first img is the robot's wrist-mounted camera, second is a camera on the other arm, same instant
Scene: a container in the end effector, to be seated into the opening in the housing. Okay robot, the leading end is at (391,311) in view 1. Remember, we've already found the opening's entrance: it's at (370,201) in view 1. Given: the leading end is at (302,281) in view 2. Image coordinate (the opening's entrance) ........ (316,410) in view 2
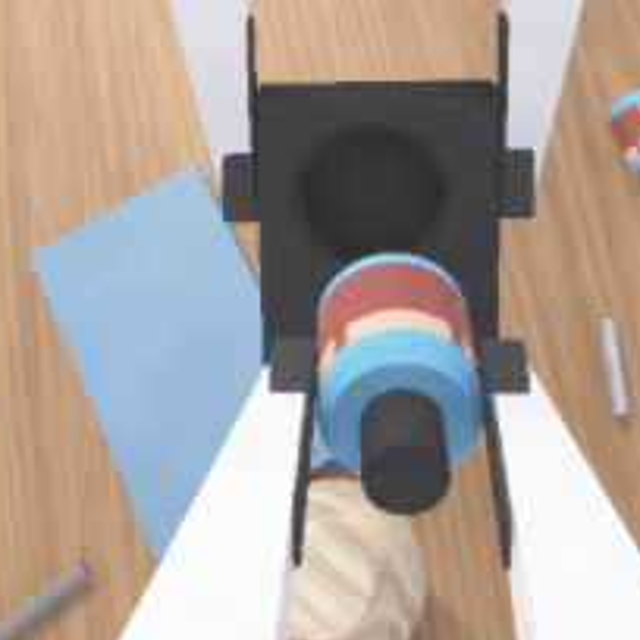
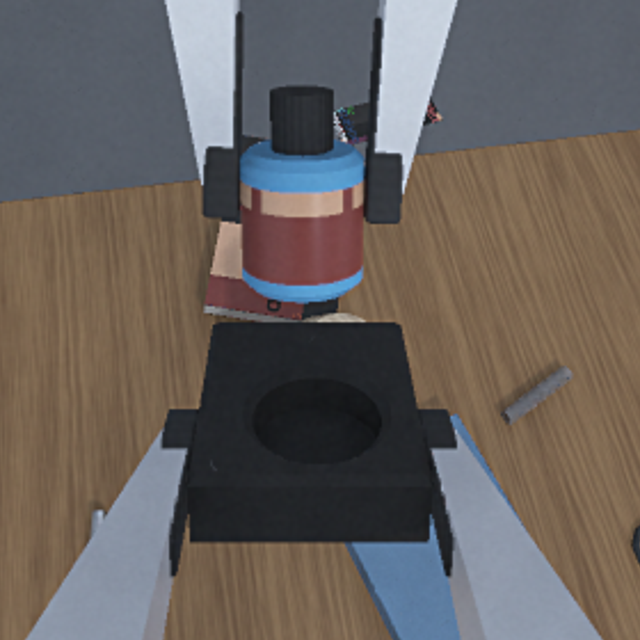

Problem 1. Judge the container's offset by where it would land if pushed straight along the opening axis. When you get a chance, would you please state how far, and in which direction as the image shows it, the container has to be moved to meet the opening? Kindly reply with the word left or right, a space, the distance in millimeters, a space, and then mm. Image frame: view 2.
right 3 mm

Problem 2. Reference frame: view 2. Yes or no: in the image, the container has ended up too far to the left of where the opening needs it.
Yes

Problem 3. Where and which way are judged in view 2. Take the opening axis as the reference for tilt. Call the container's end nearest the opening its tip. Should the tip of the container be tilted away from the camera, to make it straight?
Yes

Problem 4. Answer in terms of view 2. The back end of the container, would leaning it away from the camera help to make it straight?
No

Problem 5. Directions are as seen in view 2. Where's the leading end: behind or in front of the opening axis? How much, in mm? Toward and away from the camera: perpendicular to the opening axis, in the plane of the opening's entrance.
Behind, 11 mm
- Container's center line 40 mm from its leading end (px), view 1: (405,474)
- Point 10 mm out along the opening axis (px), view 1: (371,219)
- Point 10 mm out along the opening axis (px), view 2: (317,372)
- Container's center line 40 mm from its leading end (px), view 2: (301,96)
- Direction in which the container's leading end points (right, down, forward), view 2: [0.01, 0.97, 0.24]
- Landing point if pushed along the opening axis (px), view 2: (302,377)
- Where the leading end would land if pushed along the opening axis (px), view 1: (386,256)

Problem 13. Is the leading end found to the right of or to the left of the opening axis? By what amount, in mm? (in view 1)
Right, 2 mm

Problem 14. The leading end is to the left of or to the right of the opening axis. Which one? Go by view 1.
Right
